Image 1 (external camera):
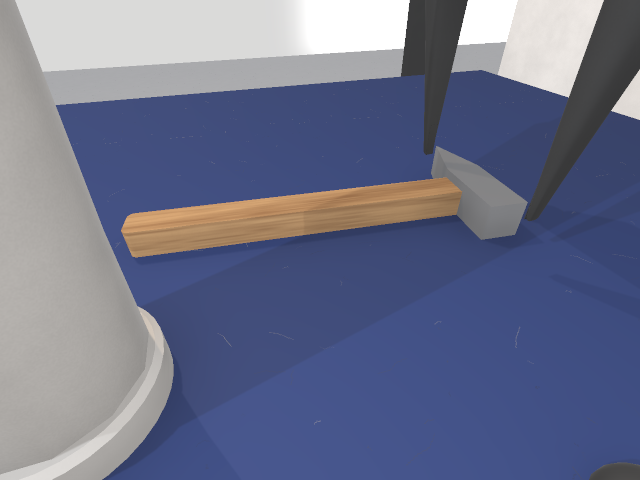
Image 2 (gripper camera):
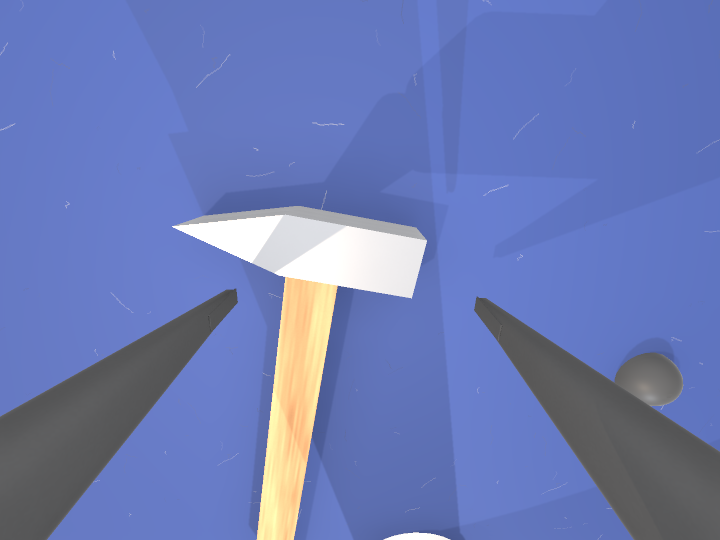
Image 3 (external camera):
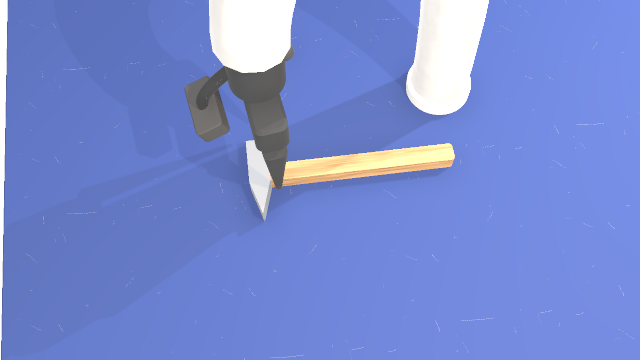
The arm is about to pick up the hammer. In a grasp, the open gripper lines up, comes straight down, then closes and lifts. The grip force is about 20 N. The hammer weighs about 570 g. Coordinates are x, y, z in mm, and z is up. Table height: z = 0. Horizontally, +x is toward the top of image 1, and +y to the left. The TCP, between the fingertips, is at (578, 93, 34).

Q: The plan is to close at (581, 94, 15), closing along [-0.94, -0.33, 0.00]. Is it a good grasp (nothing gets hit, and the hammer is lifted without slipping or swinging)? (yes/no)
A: yes
